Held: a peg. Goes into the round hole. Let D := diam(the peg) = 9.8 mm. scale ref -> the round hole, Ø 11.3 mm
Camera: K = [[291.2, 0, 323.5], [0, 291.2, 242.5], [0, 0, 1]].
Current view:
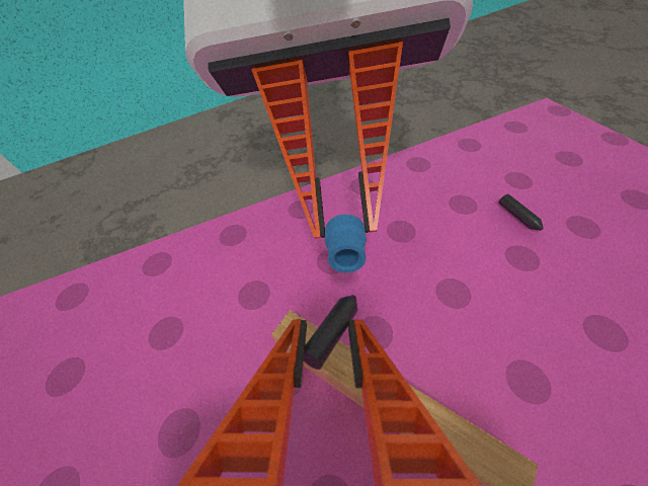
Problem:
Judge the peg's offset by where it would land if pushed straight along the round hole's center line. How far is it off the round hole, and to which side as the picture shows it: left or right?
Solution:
1.7 mm to the right
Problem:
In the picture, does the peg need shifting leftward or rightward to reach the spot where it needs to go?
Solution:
It needs shifting leftward.
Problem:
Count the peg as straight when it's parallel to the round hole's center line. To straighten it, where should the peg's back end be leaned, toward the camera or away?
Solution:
It should be leaned away from the camera.
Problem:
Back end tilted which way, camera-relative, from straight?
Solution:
Toward the camera.
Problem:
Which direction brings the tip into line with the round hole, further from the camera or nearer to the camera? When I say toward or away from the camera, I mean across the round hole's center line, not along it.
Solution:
nearer
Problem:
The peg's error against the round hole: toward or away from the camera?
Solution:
Away
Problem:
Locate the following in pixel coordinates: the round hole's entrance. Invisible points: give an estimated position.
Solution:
(347, 259)
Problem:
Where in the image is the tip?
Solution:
(353, 296)
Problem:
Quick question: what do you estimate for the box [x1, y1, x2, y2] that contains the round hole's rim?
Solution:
[334, 250, 359, 268]
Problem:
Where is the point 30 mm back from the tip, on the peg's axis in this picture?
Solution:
(318, 348)
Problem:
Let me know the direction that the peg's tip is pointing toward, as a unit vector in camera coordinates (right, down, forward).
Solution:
[0.53, -0.55, 0.64]
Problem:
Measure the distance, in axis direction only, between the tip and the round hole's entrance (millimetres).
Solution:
12.7 mm
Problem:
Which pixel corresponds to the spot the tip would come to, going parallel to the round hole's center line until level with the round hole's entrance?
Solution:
(352, 276)
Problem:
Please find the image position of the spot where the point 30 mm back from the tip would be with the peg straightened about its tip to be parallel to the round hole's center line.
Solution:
(359, 360)
